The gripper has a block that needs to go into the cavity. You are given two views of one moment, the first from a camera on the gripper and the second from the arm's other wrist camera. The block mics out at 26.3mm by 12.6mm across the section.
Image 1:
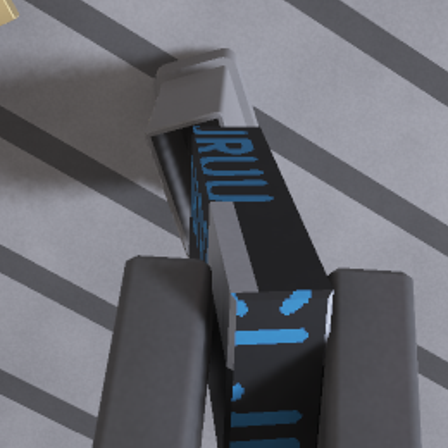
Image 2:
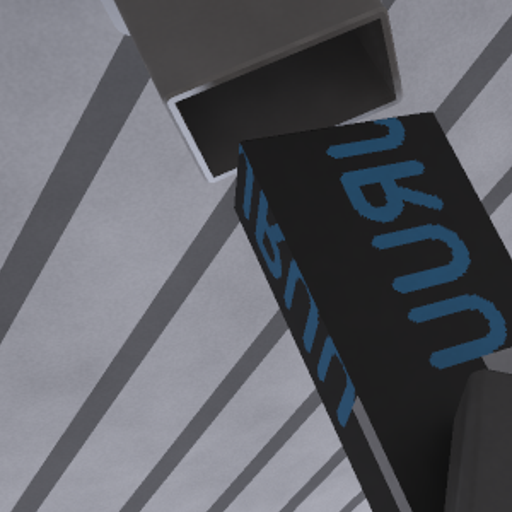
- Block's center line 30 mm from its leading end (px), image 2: (426, 347)
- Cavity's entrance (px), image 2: (293, 101)
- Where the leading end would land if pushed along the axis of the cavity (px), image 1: (224, 176)
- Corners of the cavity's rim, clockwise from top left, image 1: (150, 136), (217, 118), (257, 239), (192, 256)
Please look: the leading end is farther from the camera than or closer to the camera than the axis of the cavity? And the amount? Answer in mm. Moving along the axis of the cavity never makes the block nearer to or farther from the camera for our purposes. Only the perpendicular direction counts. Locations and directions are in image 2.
Farther, 5 mm
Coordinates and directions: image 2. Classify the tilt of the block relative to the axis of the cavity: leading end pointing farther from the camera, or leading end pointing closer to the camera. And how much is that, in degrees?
Closer, 7°
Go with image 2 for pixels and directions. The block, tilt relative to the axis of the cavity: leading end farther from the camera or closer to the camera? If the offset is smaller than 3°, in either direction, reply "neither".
Closer
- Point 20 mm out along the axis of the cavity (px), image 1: (199, 234)
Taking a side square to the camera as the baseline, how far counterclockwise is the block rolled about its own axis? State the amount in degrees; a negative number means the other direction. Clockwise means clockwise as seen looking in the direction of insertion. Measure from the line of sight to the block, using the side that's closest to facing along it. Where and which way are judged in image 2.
-26
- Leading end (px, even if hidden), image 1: (223, 190)
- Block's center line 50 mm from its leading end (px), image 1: (261, 329)
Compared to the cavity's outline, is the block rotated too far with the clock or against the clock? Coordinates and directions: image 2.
with
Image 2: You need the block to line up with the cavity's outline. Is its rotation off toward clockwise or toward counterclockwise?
It's off toward clockwise.
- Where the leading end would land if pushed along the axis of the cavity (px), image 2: (312, 121)
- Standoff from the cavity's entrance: 7 mm
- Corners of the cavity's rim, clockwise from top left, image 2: (174, 102), (380, 17), (396, 99), (213, 178)
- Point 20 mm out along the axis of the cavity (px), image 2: (356, 212)
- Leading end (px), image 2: (331, 155)
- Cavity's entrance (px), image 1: (205, 189)
